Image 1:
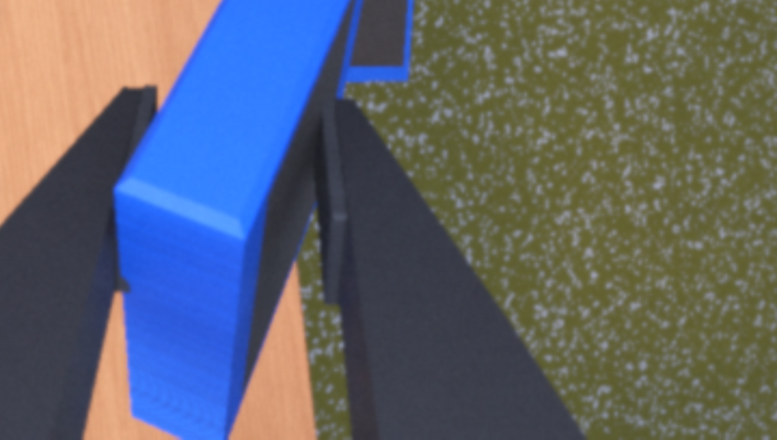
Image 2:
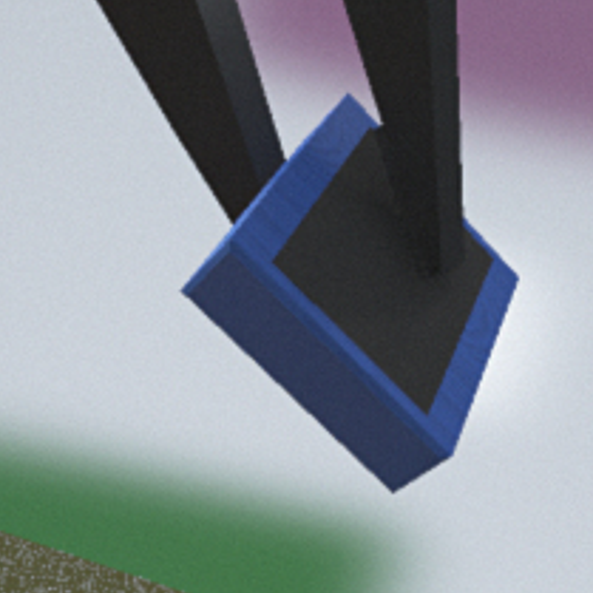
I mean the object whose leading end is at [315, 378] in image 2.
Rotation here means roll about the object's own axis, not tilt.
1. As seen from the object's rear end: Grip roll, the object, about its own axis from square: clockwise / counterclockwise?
clockwise
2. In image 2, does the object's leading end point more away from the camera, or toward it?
toward
